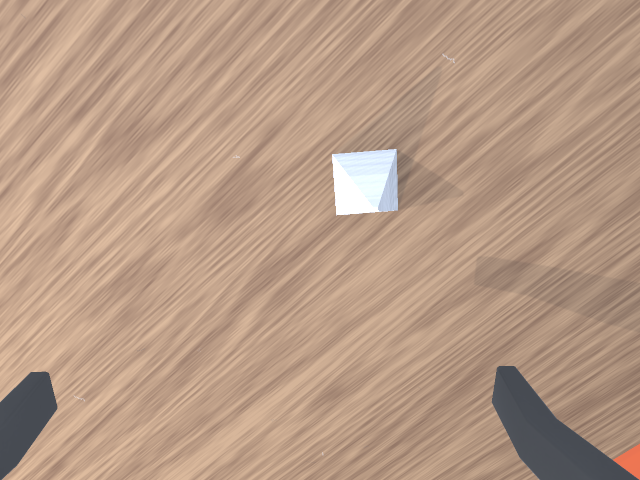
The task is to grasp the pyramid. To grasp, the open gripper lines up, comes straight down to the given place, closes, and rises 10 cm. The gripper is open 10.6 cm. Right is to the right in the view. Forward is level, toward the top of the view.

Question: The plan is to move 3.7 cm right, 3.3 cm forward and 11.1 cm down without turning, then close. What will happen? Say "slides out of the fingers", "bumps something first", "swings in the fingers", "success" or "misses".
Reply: misses

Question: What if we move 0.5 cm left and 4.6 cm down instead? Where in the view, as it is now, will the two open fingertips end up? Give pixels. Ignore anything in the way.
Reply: (107, 298) and (431, 295)
